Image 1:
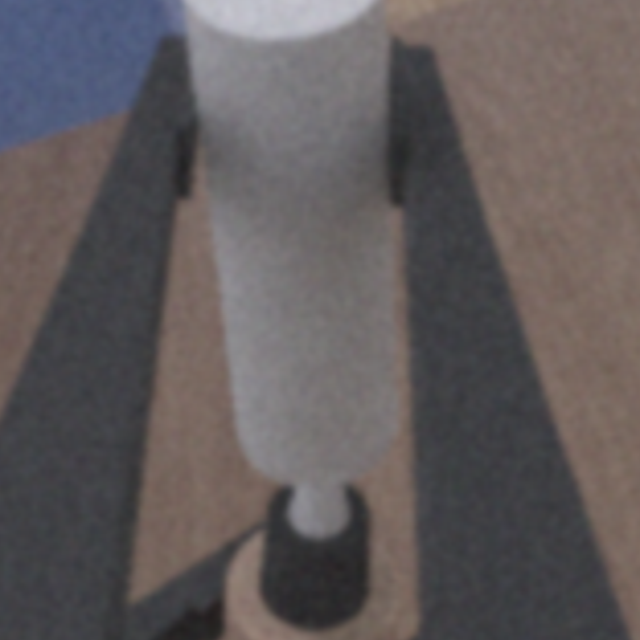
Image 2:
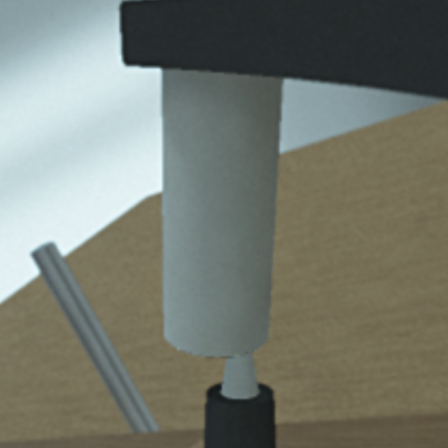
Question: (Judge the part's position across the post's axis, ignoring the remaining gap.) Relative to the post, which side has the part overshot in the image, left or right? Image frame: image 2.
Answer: Left
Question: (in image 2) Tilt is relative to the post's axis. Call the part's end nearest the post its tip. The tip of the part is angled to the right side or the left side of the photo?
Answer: It is angled to the left side.
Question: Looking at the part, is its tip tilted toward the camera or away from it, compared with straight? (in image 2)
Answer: away
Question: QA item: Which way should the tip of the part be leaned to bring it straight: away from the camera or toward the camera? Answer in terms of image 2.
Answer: The tip should be leaned 9° toward the camera.
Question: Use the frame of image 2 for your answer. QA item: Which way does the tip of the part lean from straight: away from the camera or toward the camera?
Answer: The tip leans 9° away from the camera.
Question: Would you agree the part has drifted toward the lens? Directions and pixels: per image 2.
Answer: No
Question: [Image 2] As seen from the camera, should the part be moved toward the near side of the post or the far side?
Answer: near
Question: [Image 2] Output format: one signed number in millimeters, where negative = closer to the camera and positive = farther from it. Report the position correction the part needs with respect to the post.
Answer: -2.8
